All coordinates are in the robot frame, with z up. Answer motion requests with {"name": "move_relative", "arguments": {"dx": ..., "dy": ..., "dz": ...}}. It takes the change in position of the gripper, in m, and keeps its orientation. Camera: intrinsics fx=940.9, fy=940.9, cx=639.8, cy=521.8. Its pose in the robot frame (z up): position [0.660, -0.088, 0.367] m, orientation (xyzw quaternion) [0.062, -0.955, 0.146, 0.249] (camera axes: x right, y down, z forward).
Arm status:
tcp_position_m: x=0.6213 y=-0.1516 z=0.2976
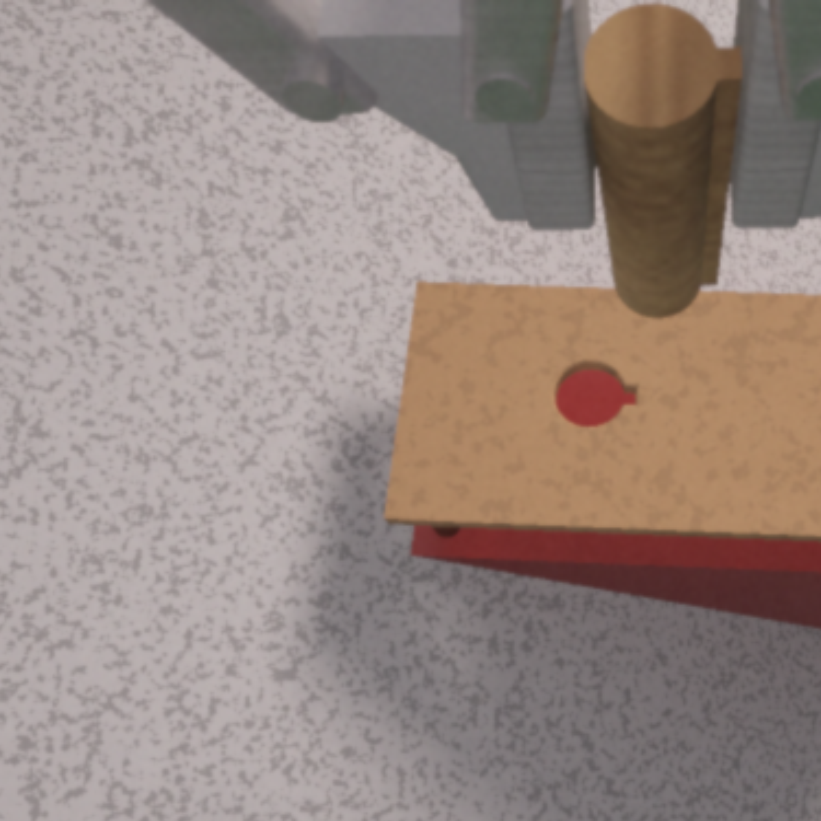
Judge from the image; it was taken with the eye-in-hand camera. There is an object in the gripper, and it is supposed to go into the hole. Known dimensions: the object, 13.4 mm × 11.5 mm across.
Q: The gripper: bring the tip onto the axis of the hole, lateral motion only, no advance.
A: {"name": "move_relative", "arguments": {"dx": 0.0098, "dy": -0.0005, "dz": -0.0058}}
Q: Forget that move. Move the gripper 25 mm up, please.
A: {"name": "move_relative", "arguments": {"dx": 0.0000, "dy": 0.0000, "dz": 0.0250}}
